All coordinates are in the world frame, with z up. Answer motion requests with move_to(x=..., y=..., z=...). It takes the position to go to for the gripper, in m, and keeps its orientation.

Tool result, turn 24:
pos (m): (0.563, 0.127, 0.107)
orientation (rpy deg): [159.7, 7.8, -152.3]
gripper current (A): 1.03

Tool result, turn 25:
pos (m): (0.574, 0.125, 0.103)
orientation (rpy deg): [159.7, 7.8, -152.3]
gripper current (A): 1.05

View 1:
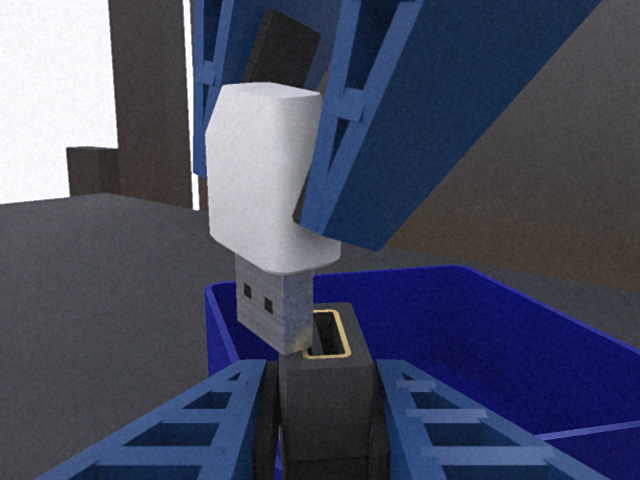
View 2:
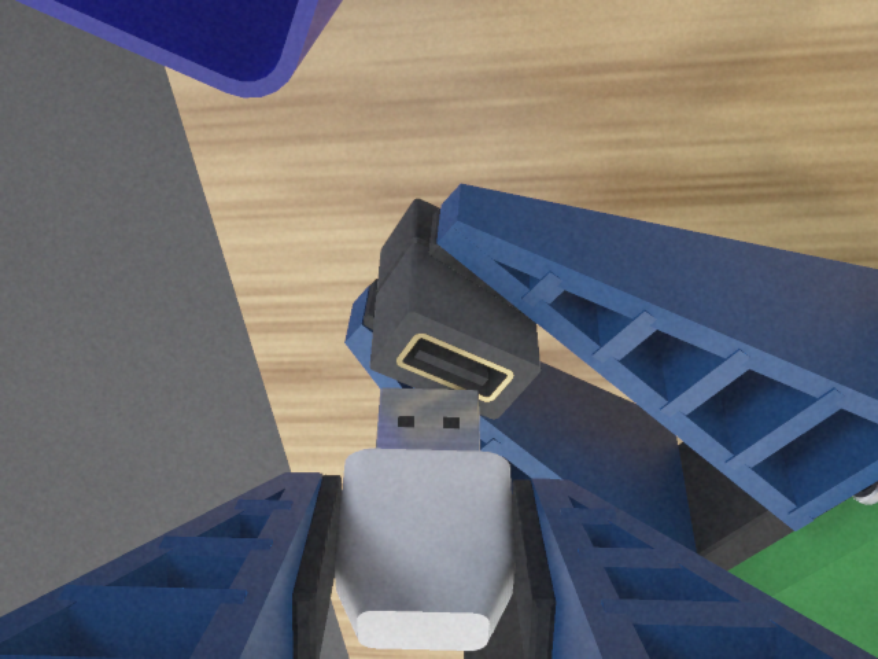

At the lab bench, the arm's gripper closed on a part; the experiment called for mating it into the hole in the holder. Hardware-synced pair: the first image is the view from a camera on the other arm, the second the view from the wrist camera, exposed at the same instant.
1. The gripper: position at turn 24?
(0.563, 0.127, 0.107)
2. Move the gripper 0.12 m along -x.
move_to(x=0.454, y=0.125, z=0.103)
